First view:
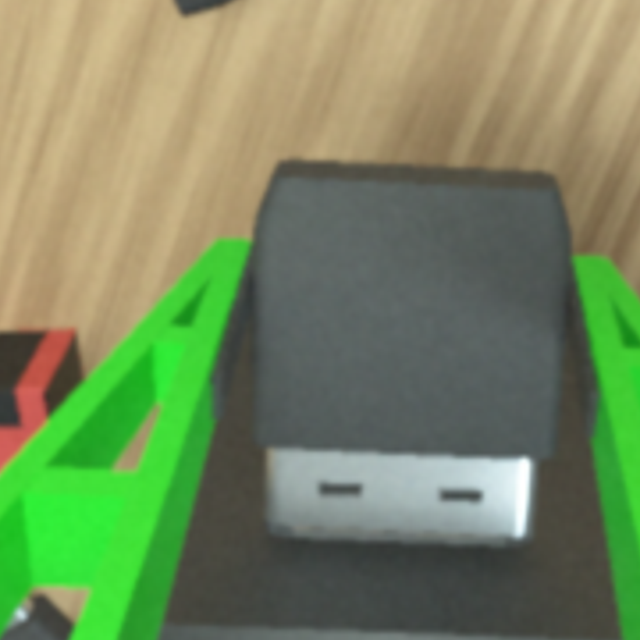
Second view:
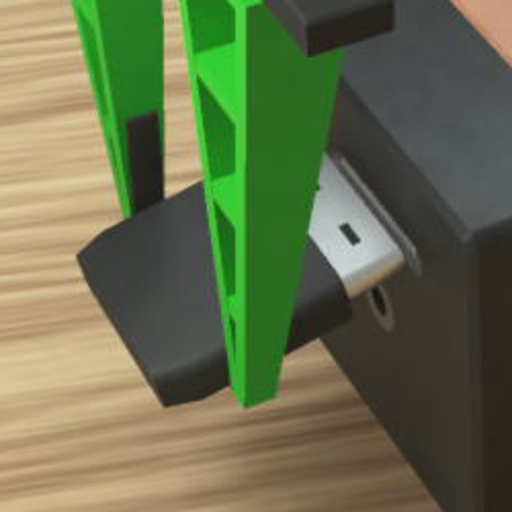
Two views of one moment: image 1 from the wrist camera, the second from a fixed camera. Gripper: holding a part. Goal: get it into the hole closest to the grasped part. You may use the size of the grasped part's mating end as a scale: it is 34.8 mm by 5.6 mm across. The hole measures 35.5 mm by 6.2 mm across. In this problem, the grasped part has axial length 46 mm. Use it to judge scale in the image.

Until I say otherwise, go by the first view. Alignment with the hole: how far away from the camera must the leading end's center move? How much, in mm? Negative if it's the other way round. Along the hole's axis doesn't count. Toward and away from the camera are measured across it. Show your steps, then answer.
The first view: leading end at x=399, y=520, hole at x=399, y=524
The second view: leading end at x=361, y=204, hole at x=373, y=207
Let g be the gap along the axis, d the offset away from the first view's camera, and s the offset to the right in the first view
s ≈ -0.1 mm
In the first view it looks 0.5 mm out along the axis: 0.75 g + 0.66 d = 0.5
In the second view it looks -1.4 mm across the axis (down is positive): 0.71 d - 0.7 s = -1.4
Solving: g = 2.5 mm, d = -2.1 mm
Answer: 2.1

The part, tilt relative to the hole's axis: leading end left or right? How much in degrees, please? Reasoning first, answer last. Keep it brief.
Leading end at x=399, y=520
30 mm back along its center line: x=409, y=300
If it were straight, that would be at x=408, y=319
The difference has a component of 0.1 px left
At about 8.14 px/mm, that's 0.1 / 8.14 = 0.0 mm
Its back end leans asin(0.0 / 30) = 0° that way
Answer: 0 degrees

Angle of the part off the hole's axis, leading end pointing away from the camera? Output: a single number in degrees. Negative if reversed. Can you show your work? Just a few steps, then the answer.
If it were straight, the part would be seen about 49° from end-on
It's seen about 59° from end-on
Its back end leans 59 - 49 = 10° farther from the camera, so its leading end points closer to the camera
Answer: -10
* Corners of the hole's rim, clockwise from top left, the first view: x=269, y=502, x=530, y=512, x=534, y=546, x=263, y=535
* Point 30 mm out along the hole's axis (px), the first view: x=409, y=327
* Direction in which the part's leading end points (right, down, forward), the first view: [-0.05, 0.98, 0.18]
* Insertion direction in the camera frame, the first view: [-0.05, 0.94, 0.34]
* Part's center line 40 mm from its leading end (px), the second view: x=153, y=312
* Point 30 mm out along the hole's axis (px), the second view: x=215, y=267
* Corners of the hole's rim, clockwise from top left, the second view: x=328, y=137, x=420, y=253, x=421, y=281, x=330, y=164
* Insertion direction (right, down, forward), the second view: [0.87, -0.31, 0.39]
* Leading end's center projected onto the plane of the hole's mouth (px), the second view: x=373, y=199
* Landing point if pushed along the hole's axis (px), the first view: x=398, y=535
